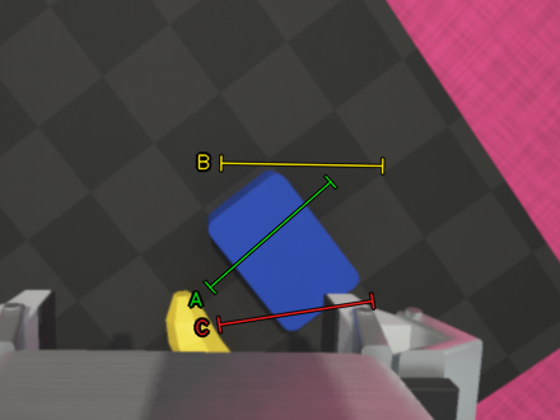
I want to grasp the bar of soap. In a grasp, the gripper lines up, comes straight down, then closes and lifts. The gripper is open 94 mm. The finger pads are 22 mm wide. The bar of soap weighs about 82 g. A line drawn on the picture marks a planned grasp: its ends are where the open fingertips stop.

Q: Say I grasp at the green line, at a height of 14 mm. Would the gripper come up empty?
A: No
